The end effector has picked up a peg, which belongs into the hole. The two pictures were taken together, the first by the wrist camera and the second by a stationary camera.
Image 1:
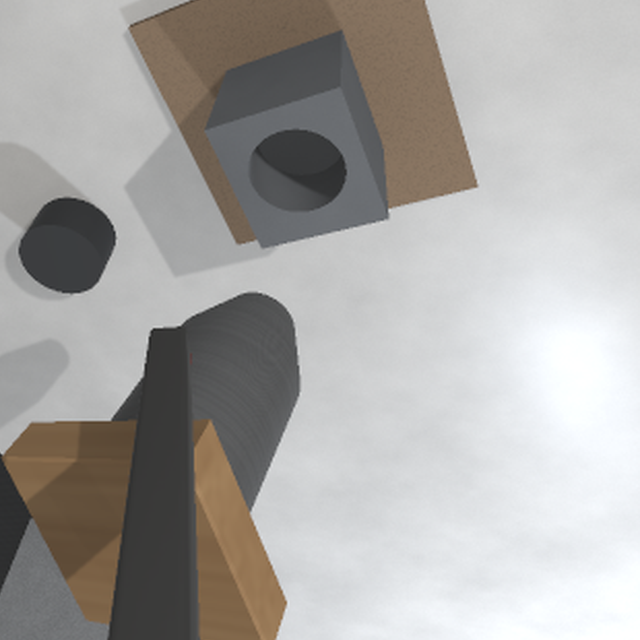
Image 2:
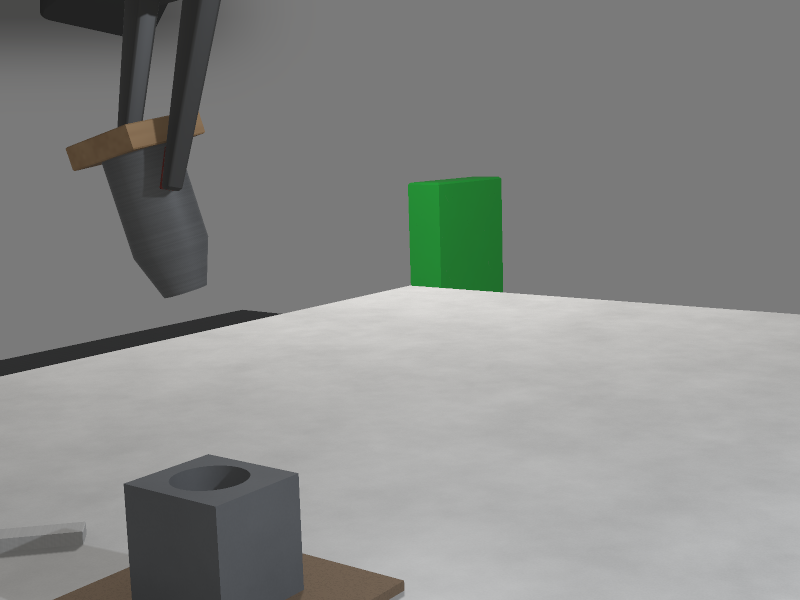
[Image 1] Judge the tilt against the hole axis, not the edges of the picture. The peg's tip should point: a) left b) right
a
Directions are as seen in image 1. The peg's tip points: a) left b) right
b
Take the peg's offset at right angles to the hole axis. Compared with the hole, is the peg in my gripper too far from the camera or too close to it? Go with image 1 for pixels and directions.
It's too close to the camera.
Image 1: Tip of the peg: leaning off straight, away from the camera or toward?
Away
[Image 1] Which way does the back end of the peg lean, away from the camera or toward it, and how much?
Toward the camera, 7 degrees.
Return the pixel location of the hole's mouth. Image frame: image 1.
(296, 172)
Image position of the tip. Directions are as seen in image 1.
(259, 323)
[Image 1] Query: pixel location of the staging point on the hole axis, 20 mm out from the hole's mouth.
(292, 205)
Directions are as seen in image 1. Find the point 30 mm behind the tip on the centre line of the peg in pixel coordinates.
(214, 402)
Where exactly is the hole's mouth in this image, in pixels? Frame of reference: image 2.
(209, 477)
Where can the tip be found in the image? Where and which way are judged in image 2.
(185, 291)
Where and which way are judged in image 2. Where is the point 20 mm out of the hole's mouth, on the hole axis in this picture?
(207, 430)
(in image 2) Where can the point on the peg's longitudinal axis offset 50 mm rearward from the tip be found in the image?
(146, 171)
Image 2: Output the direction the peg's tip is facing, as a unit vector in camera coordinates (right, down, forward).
[0.28, 0.95, 0.14]
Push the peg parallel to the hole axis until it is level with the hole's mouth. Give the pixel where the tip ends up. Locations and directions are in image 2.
(196, 477)
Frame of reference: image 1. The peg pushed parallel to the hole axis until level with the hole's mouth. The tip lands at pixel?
(284, 162)
